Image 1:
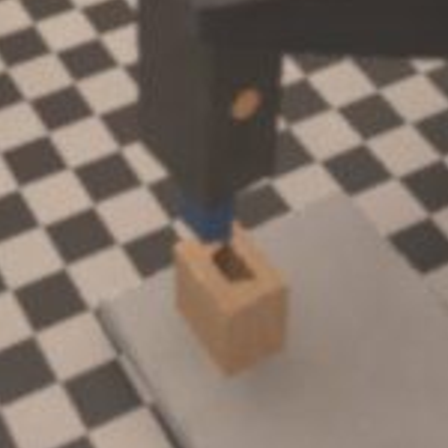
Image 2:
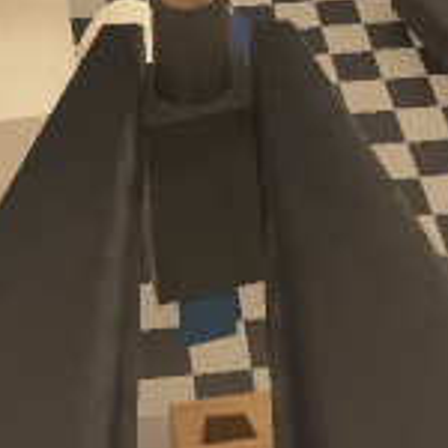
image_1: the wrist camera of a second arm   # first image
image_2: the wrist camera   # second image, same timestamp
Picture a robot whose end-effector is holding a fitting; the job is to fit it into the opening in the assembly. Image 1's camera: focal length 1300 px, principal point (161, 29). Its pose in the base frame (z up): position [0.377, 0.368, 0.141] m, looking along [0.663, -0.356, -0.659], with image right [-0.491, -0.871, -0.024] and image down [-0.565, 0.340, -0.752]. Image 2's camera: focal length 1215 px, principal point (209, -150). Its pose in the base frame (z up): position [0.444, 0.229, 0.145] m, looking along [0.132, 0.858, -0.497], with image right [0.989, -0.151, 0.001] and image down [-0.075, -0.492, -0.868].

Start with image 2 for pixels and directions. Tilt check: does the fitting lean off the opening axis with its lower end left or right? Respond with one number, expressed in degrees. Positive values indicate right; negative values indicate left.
2
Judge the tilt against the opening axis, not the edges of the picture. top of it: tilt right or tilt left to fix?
right
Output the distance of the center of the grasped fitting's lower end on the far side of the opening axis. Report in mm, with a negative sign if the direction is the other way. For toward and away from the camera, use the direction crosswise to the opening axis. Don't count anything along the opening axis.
4.4
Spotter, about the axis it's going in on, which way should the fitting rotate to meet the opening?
Clockwise
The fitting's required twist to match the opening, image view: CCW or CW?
CW
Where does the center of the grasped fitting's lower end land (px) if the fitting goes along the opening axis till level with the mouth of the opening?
(206, 393)
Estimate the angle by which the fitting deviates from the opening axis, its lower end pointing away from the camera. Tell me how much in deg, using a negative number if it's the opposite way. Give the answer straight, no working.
1
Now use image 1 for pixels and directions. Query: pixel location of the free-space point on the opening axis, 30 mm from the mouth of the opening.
(233, 80)
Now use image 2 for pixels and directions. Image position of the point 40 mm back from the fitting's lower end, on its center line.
(192, 58)
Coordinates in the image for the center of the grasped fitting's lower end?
(206, 331)
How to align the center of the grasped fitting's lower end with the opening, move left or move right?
right
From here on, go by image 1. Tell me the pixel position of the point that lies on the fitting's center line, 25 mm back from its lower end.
(208, 67)
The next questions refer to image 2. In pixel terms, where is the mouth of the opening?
(225, 427)
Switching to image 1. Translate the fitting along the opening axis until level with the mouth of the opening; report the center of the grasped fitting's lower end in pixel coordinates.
(203, 289)
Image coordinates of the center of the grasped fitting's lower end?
(203, 227)
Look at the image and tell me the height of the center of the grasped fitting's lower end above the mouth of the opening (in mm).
11.0 mm
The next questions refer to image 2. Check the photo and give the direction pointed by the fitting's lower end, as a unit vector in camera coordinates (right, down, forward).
[0.03, 0.86, 0.51]
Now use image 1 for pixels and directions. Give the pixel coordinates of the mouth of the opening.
(230, 263)
